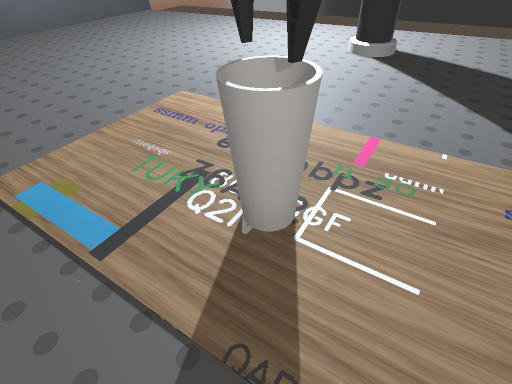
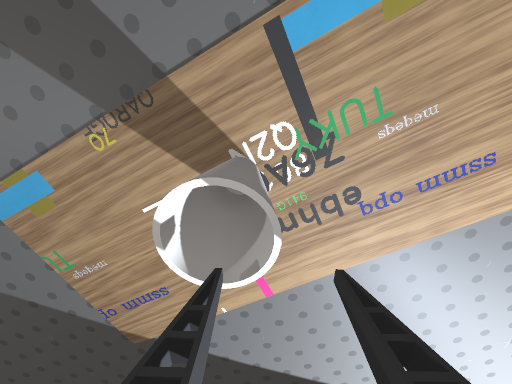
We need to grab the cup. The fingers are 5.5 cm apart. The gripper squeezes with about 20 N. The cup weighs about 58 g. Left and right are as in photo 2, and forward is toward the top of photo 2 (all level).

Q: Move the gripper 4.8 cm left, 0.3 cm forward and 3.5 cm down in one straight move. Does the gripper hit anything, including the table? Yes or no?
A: Yes

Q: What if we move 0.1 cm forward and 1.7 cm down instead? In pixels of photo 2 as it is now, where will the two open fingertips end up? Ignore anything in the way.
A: [228, 250] and [323, 251]

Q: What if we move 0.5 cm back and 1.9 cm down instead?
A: [229, 257] and [321, 258]

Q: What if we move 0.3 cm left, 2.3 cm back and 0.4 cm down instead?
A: [221, 300] and [320, 302]

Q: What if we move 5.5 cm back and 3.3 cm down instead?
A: [235, 298] and [307, 299]
